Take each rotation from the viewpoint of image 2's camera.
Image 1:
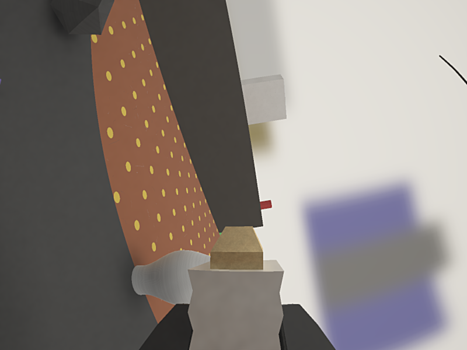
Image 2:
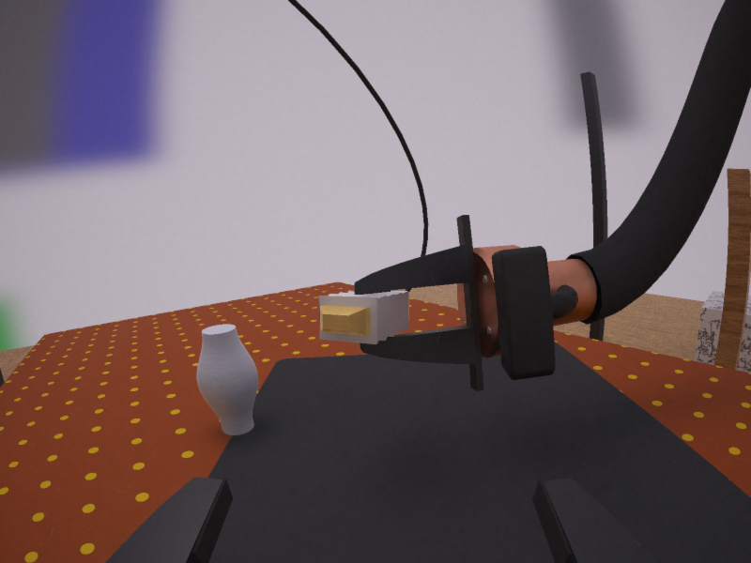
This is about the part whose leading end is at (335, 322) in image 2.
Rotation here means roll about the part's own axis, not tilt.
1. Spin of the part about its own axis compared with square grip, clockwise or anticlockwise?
Clockwise
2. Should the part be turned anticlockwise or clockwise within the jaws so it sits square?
Anticlockwise
